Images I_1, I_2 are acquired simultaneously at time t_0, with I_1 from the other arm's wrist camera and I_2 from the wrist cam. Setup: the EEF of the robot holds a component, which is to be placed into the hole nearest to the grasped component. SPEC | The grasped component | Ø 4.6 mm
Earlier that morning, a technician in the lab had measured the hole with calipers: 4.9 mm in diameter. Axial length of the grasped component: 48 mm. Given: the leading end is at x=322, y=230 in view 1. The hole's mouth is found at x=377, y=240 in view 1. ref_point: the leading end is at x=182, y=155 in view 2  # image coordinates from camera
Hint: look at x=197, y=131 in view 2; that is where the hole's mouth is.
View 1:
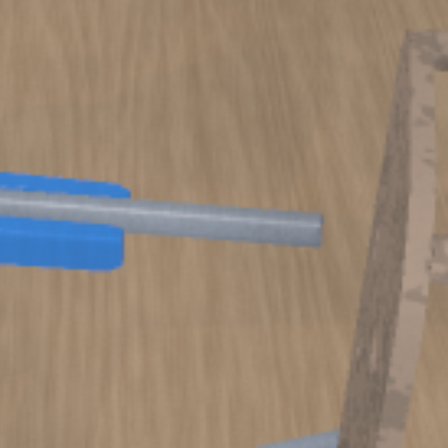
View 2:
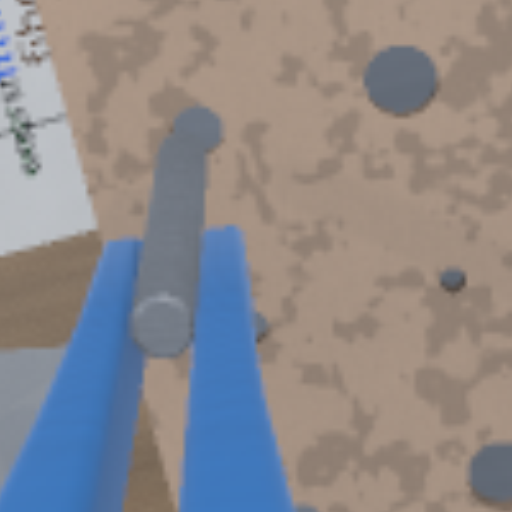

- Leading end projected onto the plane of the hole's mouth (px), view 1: x=376, y=237
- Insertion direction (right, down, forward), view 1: [0.98, 0.11, -0.15]
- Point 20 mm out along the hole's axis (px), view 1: x=224, y=221
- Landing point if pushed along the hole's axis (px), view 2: x=187, y=139

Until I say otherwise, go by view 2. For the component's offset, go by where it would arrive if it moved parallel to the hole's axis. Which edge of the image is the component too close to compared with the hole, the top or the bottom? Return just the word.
bottom

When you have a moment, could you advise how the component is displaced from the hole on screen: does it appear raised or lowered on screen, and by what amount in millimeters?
Lowered, 1 mm
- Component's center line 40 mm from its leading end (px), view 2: x=167, y=293

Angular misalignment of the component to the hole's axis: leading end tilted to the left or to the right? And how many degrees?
Left, 1.7 degrees
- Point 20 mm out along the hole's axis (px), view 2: x=185, y=178

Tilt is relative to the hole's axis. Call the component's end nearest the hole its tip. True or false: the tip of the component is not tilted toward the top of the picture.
False

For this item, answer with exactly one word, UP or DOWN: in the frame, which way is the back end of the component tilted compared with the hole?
DOWN
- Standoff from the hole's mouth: 7 mm

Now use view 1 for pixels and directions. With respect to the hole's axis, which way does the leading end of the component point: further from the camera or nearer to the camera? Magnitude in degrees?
Nearer, 0.9 degrees
